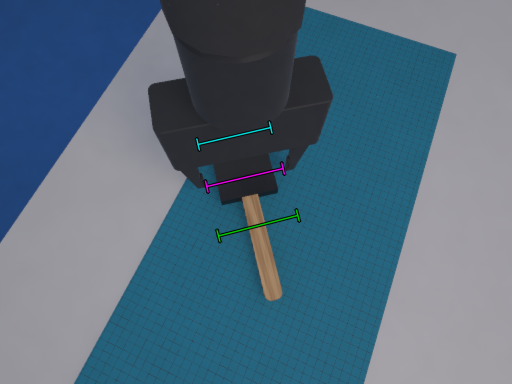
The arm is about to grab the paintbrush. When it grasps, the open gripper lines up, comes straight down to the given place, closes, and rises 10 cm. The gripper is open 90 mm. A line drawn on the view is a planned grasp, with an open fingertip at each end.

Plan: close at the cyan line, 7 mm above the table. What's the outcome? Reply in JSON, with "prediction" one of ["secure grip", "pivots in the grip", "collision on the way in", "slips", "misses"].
{"prediction": "misses"}

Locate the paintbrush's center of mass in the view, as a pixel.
(249, 194)
